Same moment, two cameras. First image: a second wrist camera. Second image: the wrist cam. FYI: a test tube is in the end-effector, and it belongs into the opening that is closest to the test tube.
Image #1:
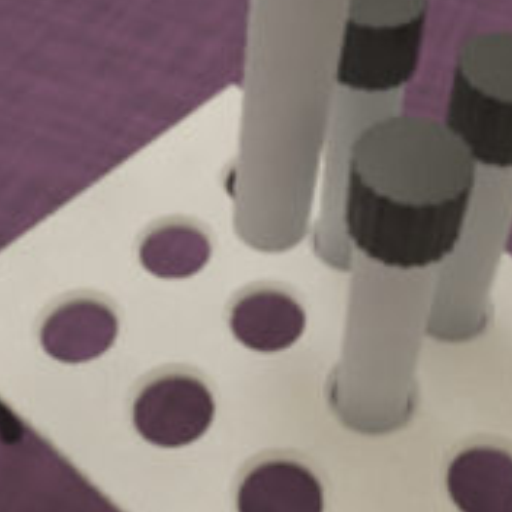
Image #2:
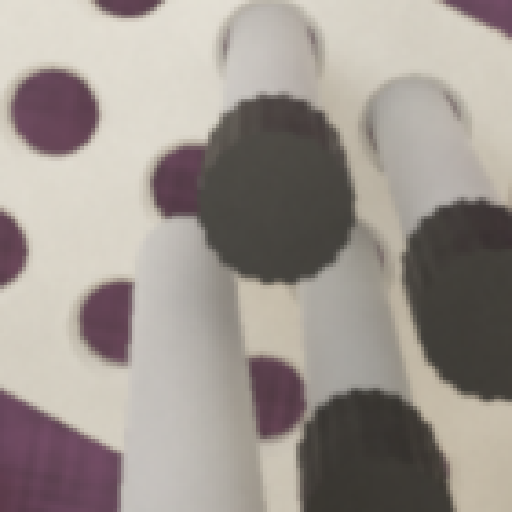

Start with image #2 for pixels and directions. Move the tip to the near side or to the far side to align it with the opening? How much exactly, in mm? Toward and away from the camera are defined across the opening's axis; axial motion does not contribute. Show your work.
Image #2: tip at [184, 261], opening at [195, 192]
Image #1: tip at [269, 226], opening at [267, 315]
Let g be the gap along the axis, d the offset away from image #2's camera, and s the offset to the right in image #2
s ≈ -0.1 mm
In image #2 it looks 8.2 mm out along the axis: 0.37 g + 0.93 d = 8.2
In image #1 it looks 13.8 mm out along the axis: 0.56 g - 0.77 d - 0.3 s = 13.8
Solving: g = 23.7 mm, d = -0.6 mm
Answer: 0.6 mm to the far side

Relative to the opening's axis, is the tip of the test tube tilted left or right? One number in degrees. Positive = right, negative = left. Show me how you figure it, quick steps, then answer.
Tip at [184, 261]
30 mm back along its center line: [189, 394]
If it were straight, that would be at [165, 399]
The difference has a component of 23.1 px right
At about 10.36 px/mm, that's 23.1 / 10.36 = 2.2 mm
Its rear end leans asin(2.2 / 30) = 4° that way, so its tip points left
Answer: -4

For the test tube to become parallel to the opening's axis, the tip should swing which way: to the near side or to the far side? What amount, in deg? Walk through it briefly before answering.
If it were straight, the test tube would be seen about 25° from end-on
It's seen about 24° from end-on
Its rear end leans 25 - 24 = 1° to the near side, so its tip points to the far side
Answer: 1 degree to the near side
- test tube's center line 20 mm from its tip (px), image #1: [281, 135]
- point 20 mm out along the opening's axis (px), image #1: [268, 243]
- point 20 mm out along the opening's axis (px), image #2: [186, 253]
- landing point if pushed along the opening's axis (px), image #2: [195, 188]
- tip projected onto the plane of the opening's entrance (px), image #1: [268, 312]
